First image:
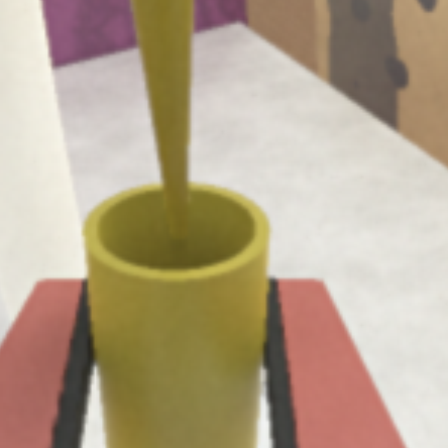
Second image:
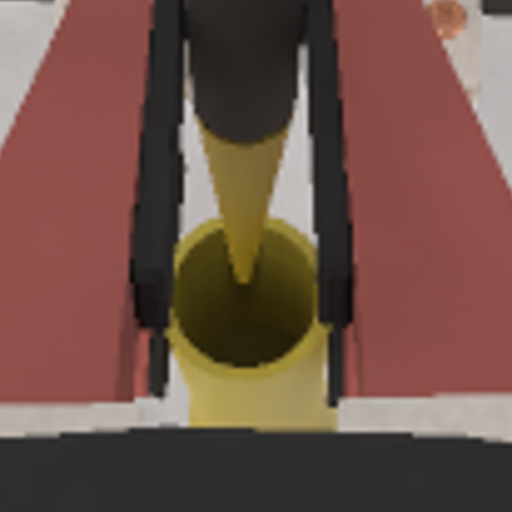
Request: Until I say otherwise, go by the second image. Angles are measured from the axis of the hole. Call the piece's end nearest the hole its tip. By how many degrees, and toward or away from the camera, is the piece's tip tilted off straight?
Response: 2 degrees, toward the camera.
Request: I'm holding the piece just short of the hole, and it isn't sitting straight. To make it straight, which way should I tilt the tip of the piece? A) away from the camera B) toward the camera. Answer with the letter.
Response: A
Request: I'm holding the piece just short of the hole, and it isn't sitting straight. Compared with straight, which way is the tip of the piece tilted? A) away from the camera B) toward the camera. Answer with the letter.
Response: B
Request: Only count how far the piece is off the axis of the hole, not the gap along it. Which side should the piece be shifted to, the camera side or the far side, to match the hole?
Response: The camera side, 1.9 mm.
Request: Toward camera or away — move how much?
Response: 1.9 mm toward the camera.
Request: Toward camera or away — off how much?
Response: 1.9 mm away from the camera.
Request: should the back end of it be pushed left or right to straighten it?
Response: left
